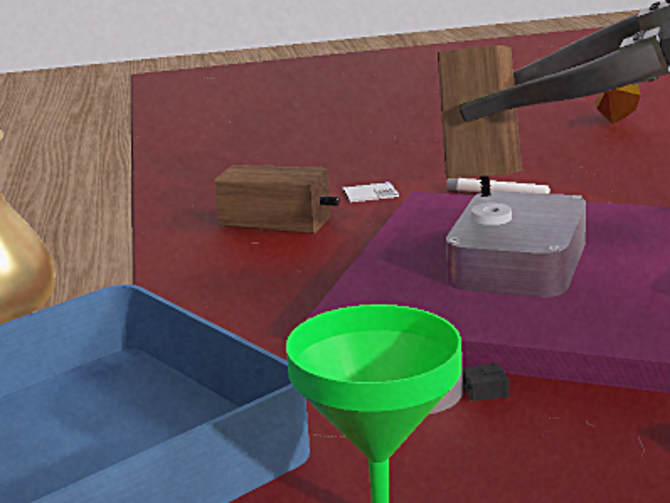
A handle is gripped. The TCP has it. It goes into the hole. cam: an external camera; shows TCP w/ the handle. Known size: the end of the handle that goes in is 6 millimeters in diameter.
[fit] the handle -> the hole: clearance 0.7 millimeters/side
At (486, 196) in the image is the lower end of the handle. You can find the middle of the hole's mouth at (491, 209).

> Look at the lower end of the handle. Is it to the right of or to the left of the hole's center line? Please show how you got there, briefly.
Bottom at (486, 196), hole at (491, 209)
Gap along the axis ≈ 9.2 mm
Pushed straight in, it lands at (486, 213)
Its miss has a component of 5.1 px left
Scale that way ≈ 1.99 px/mm
Offset = 5.1 / 1.99 = 2.6 mm
Answer: left
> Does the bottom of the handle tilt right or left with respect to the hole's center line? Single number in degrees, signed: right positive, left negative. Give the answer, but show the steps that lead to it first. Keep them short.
Bottom at (486, 196)
50 mm back along its center line: (478, 97)
If it were straight, that would be at (485, 100)
The difference has a component of 7.0 px left
At about 2.05 px/mm, that's 7.0 / 2.05 = 3.4 mm
Its back end leans asin(3.4 / 50) = 4° that way, so its bottom points right
Answer: 4
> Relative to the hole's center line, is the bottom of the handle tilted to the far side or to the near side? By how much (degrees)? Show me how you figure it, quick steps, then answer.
If it were straight, the handle would be seen about 70° from end-on
It's seen about 87° from end-on
Its back end leans 87 - 70 = 17° to the far side, so its bottom points to the near side
Answer: near side, 17°
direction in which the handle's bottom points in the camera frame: [0.09, 0.99, 0.06]
